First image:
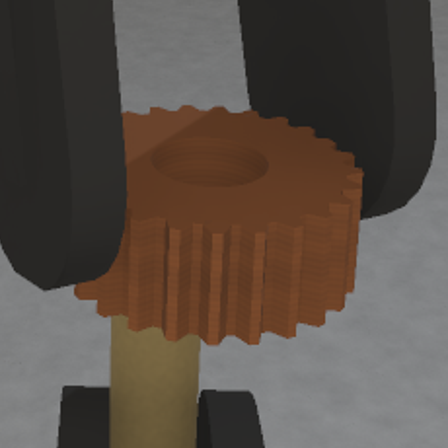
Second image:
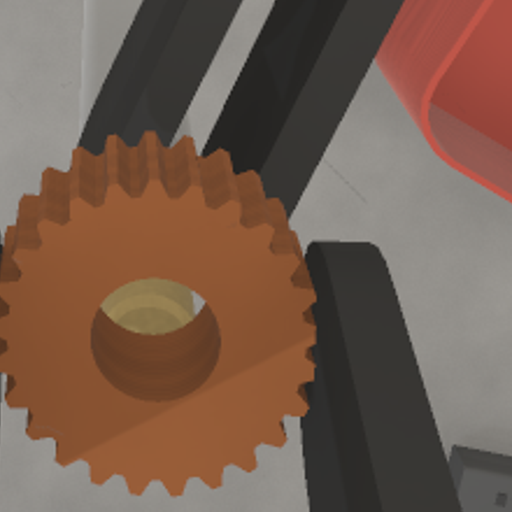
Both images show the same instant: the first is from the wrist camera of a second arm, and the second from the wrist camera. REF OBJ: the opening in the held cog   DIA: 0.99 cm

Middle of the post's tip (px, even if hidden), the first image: x=158, y=255
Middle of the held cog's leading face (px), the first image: x=205, y=260
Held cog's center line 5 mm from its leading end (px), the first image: x=207, y=208
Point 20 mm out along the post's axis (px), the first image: x=165, y=53
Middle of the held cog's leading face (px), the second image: x=150, y=277
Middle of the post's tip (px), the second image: x=149, y=346
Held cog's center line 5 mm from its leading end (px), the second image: x=153, y=310
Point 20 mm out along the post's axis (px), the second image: x=159, y=503
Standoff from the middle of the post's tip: 3.7 mm
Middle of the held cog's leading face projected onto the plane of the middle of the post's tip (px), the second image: x=149, y=256
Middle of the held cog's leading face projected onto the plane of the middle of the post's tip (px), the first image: x=203, y=298
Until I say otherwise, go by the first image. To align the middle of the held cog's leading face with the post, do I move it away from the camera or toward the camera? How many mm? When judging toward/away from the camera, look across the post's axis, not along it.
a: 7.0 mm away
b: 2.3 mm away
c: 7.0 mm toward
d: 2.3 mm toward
a
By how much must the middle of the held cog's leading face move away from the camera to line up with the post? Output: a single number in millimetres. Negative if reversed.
7.0
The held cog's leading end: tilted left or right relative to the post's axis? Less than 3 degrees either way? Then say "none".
none
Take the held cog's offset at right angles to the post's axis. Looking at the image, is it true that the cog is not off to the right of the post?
No
